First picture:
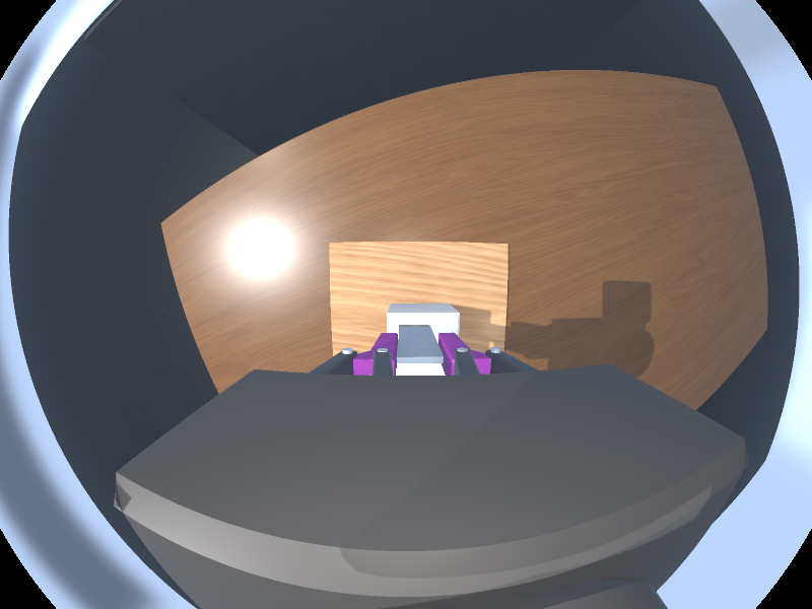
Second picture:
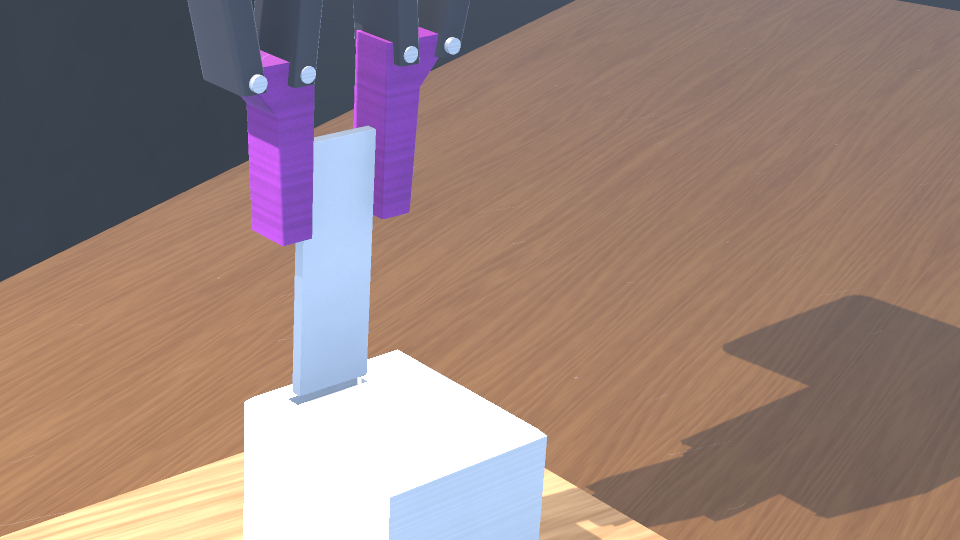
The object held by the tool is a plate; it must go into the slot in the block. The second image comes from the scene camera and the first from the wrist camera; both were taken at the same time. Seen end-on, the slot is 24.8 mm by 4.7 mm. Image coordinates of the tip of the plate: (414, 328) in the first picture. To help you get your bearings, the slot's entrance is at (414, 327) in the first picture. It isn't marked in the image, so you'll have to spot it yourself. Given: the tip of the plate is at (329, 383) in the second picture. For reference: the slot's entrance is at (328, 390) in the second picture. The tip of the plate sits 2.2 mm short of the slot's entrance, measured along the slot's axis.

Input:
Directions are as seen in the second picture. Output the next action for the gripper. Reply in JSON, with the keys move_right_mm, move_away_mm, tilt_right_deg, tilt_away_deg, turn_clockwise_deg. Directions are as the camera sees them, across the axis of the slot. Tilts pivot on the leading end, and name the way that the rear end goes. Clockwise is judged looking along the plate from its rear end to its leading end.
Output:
{"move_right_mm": -0.5, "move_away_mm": 0.3, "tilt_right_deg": 0, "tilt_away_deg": 0, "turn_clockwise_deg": 0}
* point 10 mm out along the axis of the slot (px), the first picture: (415, 330)
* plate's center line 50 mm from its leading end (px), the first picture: (418, 347)
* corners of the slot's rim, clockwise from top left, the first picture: (398, 324), (431, 324), (430, 330), (398, 330)
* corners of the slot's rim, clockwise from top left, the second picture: (287, 398), (357, 375), (367, 381), (297, 405)
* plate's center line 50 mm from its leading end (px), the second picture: (334, 219)
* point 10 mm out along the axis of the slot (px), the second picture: (328, 358)
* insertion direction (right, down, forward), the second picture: [-0.06, 0.92, 0.40]
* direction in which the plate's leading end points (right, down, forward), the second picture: [-0.06, 0.92, 0.39]
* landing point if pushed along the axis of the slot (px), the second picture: (329, 390)
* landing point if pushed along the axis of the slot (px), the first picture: (414, 328)
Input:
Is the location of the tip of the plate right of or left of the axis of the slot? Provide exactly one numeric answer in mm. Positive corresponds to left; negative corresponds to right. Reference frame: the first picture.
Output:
-0.2
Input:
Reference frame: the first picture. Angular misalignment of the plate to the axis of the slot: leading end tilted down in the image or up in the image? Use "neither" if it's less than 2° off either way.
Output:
neither
